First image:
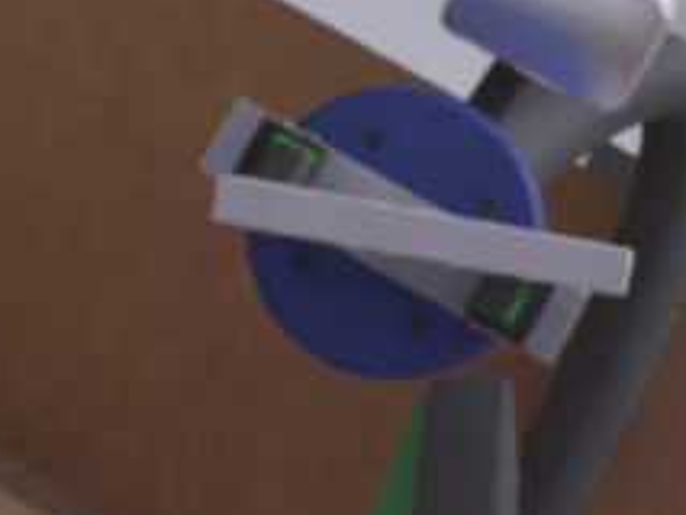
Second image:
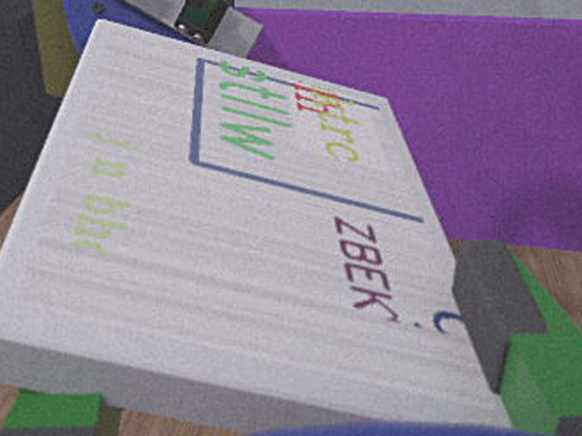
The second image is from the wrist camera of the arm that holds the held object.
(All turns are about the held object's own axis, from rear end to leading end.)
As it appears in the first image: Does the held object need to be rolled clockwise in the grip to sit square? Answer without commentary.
Yes
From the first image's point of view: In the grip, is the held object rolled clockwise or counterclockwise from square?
Counterclockwise
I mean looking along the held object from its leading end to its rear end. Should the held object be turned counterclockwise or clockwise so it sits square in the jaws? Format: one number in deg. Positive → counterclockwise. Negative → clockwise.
-18.7
